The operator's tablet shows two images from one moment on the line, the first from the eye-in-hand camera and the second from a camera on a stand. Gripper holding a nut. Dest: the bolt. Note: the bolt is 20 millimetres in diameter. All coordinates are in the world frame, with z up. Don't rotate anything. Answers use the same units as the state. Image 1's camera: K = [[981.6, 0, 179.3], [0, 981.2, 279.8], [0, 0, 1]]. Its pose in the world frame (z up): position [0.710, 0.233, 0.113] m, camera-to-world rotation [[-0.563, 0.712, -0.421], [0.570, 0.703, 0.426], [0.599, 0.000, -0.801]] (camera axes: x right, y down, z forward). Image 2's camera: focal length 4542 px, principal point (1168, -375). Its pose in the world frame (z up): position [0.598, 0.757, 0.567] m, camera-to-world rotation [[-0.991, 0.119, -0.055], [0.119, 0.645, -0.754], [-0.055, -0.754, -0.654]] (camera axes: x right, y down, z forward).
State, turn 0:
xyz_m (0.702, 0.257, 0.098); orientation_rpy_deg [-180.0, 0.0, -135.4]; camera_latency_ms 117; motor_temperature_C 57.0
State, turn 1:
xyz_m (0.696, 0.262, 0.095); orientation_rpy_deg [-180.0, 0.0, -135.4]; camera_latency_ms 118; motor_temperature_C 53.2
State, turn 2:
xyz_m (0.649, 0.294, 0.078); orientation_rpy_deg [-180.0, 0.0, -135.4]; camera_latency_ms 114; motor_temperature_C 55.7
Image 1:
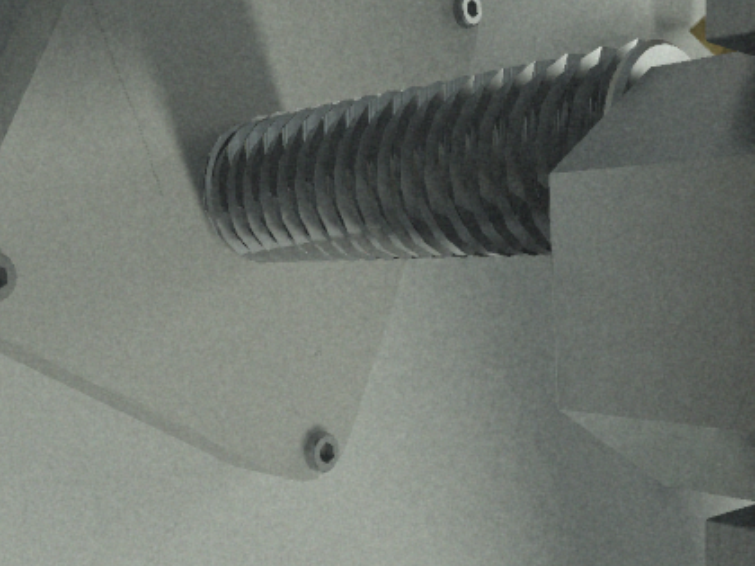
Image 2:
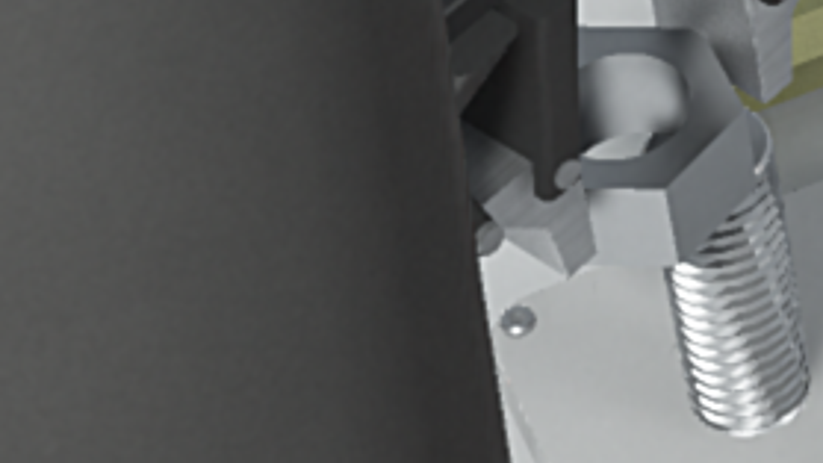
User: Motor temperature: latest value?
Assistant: 55.7 C
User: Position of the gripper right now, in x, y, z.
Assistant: (0.649, 0.294, 0.078)
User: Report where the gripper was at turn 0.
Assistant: (0.702, 0.257, 0.098)
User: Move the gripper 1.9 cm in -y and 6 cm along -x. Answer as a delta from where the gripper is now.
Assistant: (-0.060, -0.019, 0.000)
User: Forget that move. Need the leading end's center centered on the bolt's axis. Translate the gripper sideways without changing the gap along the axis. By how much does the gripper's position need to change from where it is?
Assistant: (-0.011, -0.006, 0.000)
